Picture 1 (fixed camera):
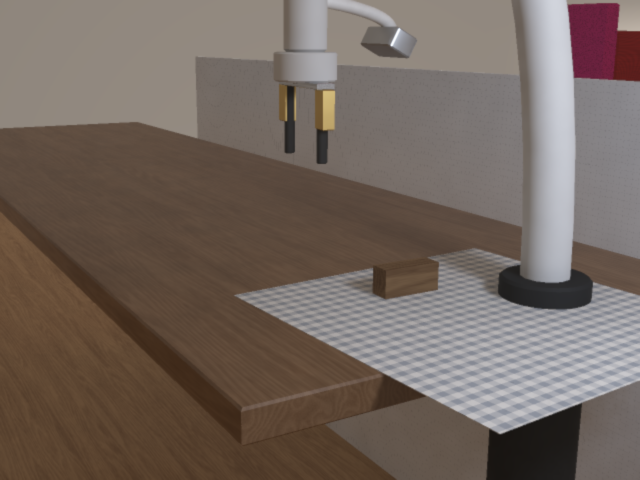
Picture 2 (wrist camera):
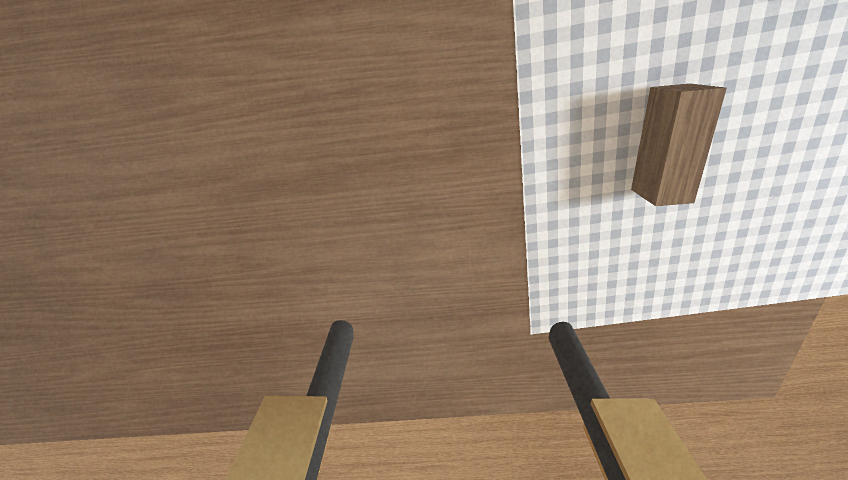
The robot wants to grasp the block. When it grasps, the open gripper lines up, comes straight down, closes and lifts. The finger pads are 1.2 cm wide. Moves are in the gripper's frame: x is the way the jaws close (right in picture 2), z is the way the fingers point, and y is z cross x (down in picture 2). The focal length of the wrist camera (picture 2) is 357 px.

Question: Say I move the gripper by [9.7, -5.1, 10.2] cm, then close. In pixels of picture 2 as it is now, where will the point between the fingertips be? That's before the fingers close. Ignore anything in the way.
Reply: [608, 145]

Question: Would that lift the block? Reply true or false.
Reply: false
